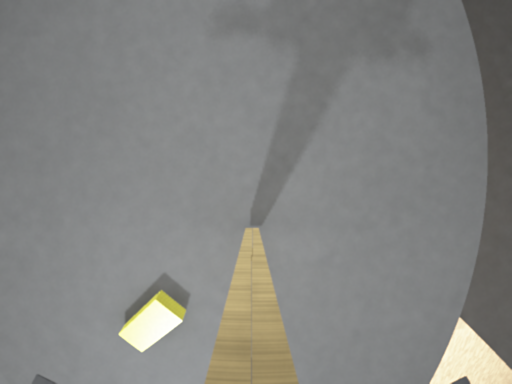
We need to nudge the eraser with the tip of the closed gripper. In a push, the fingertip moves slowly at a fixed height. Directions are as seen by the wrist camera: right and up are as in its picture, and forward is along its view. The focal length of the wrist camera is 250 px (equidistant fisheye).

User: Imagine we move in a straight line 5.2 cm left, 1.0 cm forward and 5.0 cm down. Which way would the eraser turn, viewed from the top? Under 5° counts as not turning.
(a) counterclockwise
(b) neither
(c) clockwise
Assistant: b

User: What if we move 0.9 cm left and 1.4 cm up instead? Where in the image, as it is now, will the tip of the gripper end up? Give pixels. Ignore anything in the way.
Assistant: (234, 204)

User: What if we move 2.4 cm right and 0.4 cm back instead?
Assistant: (301, 233)

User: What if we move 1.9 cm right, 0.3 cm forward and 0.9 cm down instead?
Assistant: (288, 249)
